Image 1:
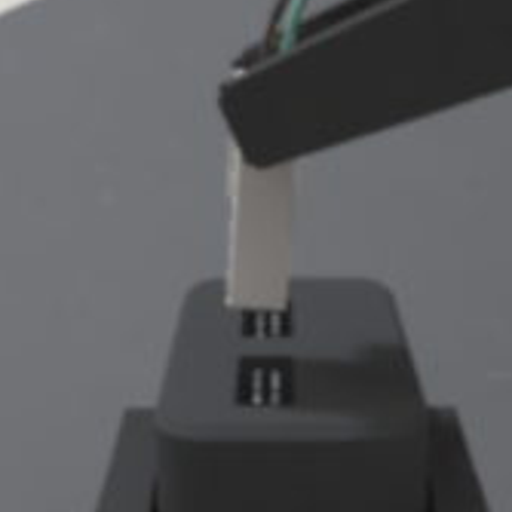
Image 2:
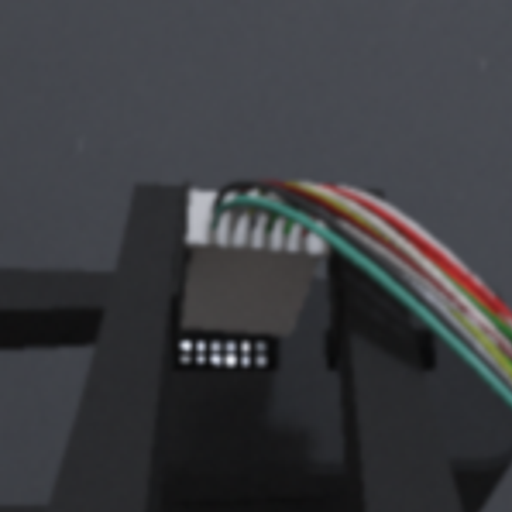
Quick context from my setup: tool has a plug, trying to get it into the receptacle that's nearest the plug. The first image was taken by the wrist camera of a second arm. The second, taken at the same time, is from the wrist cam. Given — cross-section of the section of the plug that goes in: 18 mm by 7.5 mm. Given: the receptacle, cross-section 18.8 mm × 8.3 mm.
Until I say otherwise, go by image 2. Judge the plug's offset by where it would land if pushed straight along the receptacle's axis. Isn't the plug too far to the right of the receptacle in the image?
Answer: Yes
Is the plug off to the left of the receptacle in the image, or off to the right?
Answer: It's off to the right.
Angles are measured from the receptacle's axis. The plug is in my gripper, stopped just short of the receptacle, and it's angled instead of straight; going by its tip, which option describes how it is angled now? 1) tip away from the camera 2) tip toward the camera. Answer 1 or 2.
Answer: 1
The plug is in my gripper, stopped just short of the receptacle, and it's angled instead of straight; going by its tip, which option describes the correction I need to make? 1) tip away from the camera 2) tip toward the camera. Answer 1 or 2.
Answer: 2
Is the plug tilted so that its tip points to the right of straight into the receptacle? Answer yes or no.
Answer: no
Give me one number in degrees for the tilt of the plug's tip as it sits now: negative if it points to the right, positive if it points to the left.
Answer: +4°
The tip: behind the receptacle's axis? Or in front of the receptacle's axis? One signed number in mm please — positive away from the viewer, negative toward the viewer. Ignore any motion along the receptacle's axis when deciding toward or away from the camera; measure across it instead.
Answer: 0.9
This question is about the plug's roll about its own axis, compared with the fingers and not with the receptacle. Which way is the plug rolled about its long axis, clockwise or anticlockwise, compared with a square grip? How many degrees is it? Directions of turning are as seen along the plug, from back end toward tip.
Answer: 0°
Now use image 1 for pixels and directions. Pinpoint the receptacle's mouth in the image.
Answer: [265, 379]
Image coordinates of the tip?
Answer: [259, 293]
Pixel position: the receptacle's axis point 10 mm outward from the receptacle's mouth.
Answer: [264, 311]
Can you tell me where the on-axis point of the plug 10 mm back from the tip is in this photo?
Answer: [264, 221]
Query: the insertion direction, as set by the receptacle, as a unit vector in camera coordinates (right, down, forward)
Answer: [0.00, 0.96, 0.28]
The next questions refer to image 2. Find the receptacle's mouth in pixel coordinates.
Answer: [223, 349]
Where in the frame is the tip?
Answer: [235, 310]
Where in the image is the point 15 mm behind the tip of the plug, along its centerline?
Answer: [246, 269]
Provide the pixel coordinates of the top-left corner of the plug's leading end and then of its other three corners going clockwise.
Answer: [180, 284], [292, 293], [291, 336], [177, 327]
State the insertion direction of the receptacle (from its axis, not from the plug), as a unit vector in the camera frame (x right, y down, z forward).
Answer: [-0.07, 0.67, 0.74]
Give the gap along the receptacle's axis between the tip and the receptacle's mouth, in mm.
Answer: 12.2 mm
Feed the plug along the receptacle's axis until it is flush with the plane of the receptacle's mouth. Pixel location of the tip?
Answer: [232, 345]
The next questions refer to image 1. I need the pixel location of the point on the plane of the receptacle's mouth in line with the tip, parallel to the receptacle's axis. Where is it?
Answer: [260, 375]
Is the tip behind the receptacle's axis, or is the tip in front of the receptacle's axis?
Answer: behind
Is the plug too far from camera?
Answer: Yes
